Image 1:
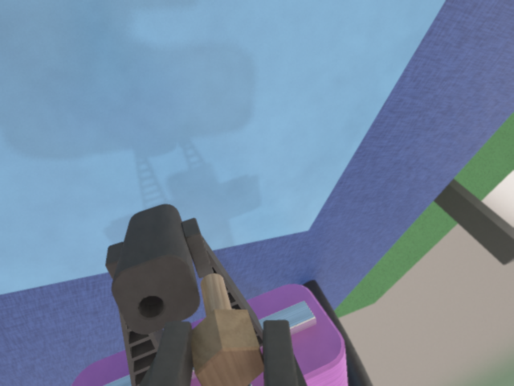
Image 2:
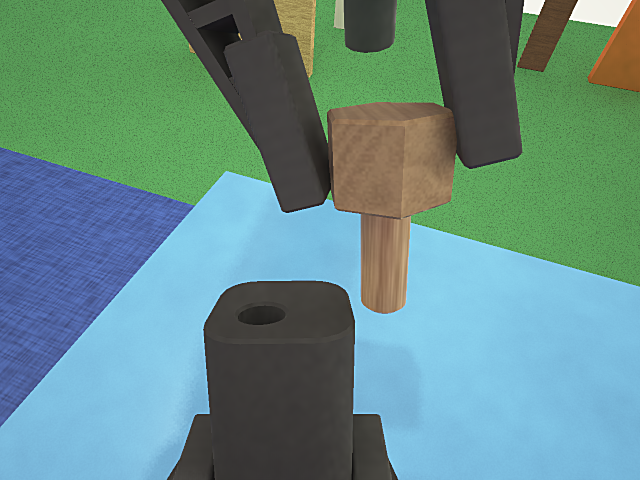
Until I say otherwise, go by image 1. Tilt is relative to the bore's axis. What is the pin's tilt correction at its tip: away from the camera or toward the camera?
The tip needs 13° away from the camera.
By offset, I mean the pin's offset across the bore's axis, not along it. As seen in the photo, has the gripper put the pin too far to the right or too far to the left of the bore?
It has put it too far to the right.
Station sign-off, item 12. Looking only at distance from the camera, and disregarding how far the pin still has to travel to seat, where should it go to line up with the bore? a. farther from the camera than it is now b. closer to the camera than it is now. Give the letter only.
a
